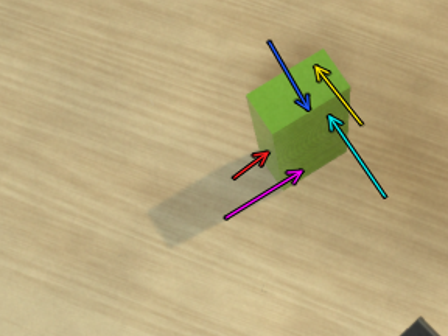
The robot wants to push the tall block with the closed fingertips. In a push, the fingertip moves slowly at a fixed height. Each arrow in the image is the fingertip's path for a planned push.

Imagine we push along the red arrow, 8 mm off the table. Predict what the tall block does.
It slides, and turns clockwise by about 10° (seen from above).

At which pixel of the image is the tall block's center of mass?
(301, 126)

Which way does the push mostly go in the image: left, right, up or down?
right
